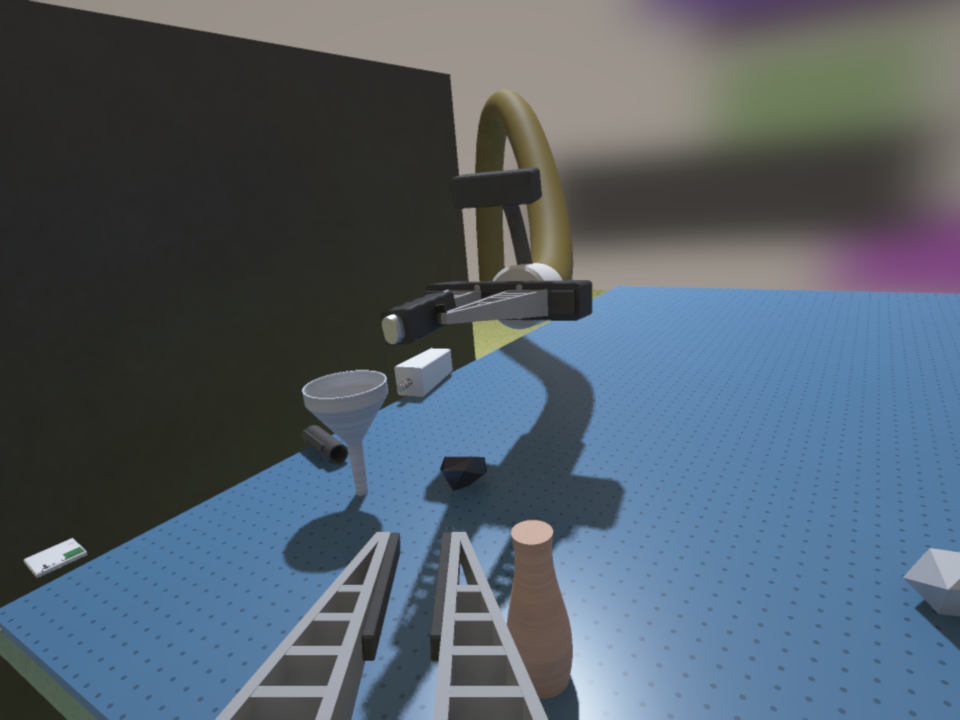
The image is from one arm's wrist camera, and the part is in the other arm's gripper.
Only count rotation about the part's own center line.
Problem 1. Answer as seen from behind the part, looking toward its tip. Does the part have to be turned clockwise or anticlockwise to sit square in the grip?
anticlockwise
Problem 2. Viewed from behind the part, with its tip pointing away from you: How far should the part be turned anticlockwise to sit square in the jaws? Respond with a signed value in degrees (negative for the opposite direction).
7
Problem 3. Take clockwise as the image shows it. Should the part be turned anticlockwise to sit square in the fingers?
no
